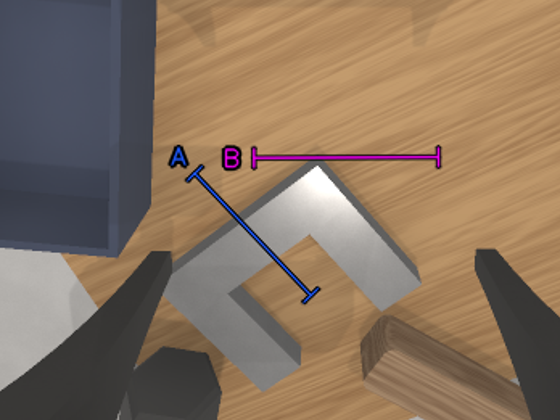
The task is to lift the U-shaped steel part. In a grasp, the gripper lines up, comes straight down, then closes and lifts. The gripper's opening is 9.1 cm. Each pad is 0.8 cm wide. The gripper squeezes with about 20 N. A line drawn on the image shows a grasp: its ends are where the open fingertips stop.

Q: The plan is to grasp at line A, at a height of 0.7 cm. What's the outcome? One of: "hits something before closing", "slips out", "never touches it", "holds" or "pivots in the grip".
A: holds
